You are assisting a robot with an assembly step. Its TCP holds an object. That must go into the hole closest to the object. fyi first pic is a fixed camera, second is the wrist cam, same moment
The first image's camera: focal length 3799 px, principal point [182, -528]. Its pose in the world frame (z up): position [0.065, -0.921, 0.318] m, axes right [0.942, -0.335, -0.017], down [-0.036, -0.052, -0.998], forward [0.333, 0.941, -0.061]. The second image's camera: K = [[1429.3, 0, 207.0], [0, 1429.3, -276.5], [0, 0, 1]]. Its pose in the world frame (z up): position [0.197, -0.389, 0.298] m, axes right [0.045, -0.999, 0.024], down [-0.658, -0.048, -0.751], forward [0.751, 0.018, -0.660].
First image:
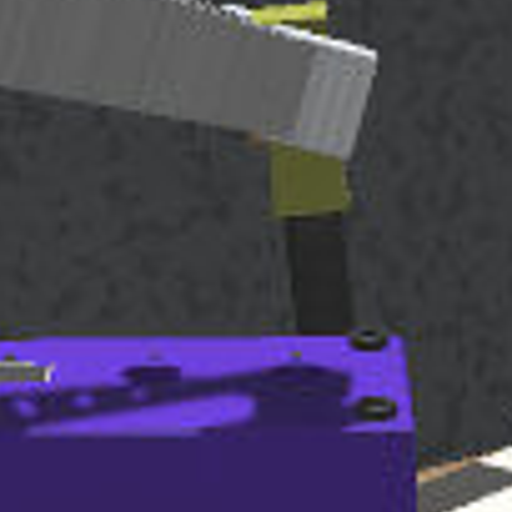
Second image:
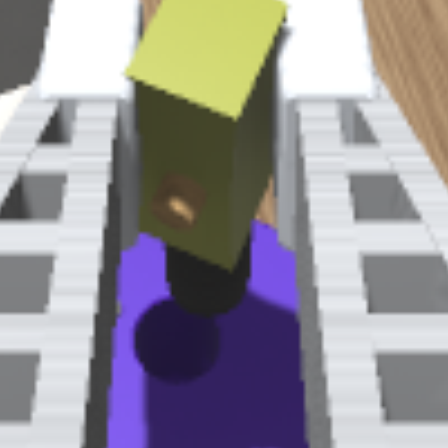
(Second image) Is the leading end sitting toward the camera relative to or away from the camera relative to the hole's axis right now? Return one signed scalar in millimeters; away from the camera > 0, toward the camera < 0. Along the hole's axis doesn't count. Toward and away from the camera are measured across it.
4
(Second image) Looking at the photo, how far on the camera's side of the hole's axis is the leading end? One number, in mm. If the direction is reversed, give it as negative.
-4
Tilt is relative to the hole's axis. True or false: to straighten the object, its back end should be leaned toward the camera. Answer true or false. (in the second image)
false
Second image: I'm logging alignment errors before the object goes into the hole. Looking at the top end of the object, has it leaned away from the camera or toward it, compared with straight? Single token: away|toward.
toward
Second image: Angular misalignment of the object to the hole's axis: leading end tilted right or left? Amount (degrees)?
right, 1°
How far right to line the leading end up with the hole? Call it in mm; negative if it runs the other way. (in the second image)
-3
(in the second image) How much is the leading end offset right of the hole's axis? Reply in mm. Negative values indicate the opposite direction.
3
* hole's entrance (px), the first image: [297, 371]
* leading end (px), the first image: [325, 328]
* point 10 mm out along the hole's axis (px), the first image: [296, 306]
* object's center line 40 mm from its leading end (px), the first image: [295, 72]
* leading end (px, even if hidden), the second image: [208, 276]
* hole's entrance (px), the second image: [177, 338]
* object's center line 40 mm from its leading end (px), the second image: [208, 92]
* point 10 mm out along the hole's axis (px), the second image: [178, 293]
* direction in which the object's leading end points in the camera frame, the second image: [0.00, 0.68, 0.73]
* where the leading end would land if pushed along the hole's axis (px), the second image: [206, 307]
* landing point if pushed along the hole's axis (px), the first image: [326, 373]
